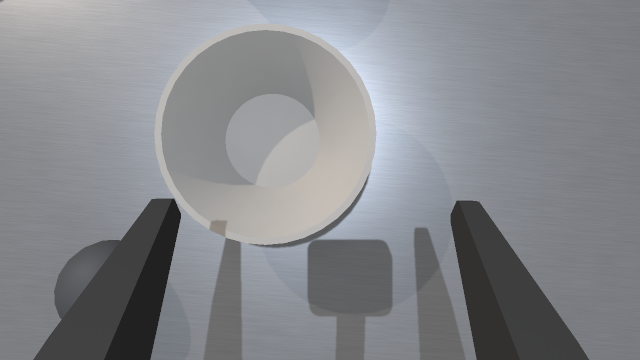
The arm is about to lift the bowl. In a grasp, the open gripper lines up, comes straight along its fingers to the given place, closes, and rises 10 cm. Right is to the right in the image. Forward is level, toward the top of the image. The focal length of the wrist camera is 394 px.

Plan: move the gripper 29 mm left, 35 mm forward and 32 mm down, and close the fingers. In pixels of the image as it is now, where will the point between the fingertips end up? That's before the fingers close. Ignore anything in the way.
(251, 123)

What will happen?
The fingers miss it, and close on air.

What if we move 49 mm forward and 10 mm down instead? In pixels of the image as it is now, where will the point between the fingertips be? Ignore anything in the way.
(315, 77)

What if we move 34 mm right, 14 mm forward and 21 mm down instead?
(399, 169)

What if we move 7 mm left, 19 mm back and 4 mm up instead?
(294, 261)

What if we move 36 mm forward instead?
(315, 105)

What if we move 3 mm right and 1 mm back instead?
(324, 210)

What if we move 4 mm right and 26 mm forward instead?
(326, 132)

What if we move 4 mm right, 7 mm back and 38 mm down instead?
(325, 217)
